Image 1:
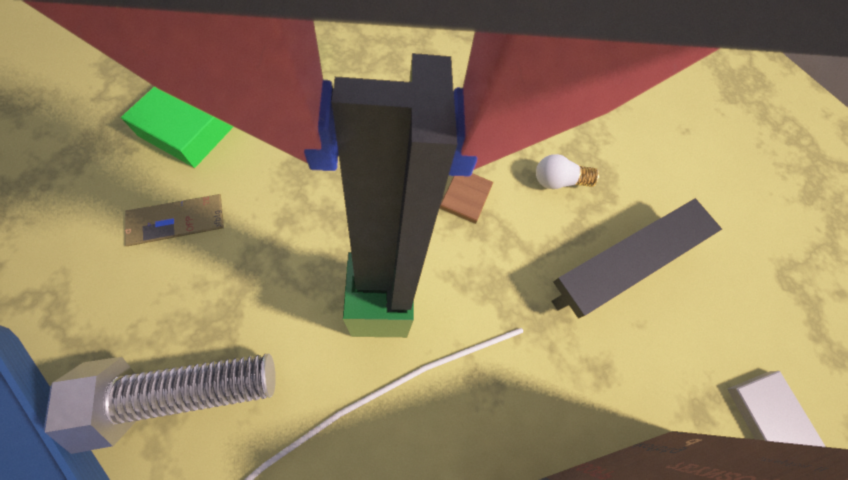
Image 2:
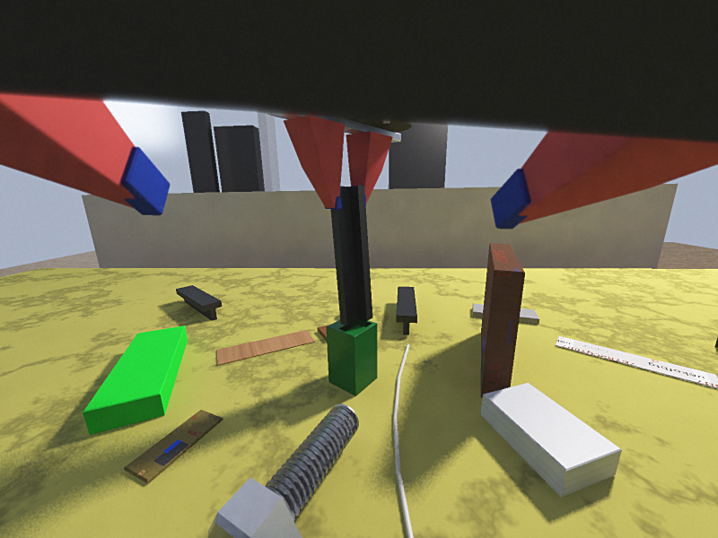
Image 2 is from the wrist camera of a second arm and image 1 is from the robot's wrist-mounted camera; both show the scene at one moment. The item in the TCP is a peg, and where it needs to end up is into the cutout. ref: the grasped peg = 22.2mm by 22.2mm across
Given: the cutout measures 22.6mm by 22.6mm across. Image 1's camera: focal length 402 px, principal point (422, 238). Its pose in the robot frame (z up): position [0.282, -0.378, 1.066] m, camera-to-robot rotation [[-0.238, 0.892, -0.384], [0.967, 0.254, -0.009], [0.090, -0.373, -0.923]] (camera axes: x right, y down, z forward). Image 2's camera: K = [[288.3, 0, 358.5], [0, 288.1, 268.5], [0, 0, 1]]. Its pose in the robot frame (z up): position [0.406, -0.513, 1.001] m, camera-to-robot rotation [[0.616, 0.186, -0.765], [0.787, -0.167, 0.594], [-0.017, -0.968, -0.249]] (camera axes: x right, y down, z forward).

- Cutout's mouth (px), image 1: (380, 284)
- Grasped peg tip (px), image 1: (383, 282)
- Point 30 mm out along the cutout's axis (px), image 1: (379, 261)
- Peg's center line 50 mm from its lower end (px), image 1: (387, 224)
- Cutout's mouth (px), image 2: (351, 324)
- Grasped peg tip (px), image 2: (353, 320)
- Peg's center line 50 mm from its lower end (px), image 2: (348, 256)
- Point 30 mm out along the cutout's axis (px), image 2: (351, 287)
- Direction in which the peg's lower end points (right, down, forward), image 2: [0.07, 0.98, 0.19]
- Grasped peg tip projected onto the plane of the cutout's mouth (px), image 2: (353, 323)
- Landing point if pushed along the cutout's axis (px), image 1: (383, 284)
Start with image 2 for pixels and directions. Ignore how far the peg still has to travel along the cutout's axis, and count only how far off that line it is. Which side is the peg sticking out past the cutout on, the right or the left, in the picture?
right
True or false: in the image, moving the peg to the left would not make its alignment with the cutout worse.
True
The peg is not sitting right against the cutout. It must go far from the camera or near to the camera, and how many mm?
Near to the camera, by 1.3 mm.
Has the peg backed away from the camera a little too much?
Yes
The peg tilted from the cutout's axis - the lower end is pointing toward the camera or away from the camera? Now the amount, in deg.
Toward, 3.6°
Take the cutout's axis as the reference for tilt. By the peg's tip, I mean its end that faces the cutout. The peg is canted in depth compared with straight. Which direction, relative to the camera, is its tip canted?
Toward the camera
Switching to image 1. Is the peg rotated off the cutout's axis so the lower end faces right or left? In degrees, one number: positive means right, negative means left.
-1.1
